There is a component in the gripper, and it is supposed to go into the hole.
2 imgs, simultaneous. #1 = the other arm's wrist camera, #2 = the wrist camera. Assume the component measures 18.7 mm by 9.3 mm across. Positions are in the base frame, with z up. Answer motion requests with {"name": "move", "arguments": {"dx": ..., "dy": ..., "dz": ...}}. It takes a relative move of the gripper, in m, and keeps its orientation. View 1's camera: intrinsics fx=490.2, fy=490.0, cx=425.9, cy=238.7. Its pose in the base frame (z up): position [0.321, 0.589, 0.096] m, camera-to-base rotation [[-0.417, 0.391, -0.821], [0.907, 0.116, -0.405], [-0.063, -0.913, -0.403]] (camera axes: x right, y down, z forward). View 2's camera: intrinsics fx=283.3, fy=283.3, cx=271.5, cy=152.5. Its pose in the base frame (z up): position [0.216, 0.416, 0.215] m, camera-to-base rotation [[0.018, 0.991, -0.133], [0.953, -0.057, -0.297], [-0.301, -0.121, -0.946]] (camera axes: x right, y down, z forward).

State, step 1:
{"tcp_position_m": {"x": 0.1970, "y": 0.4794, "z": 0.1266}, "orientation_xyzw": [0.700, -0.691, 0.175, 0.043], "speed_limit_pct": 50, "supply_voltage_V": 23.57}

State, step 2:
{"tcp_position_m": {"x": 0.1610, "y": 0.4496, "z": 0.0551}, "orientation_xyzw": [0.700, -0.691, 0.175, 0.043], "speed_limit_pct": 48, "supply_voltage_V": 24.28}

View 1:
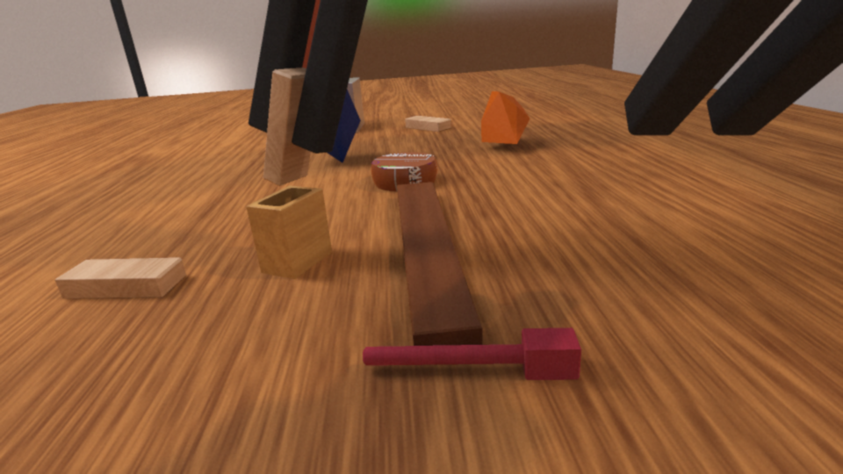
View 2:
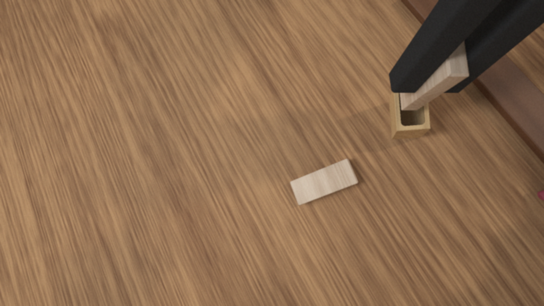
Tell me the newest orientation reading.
[0.700, -0.691, 0.175, 0.043]

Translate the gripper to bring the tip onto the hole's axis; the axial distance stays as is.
{"name": "move", "arguments": {"dx": 0.0055, "dy": 0.0030, "dz": 0.0000}}
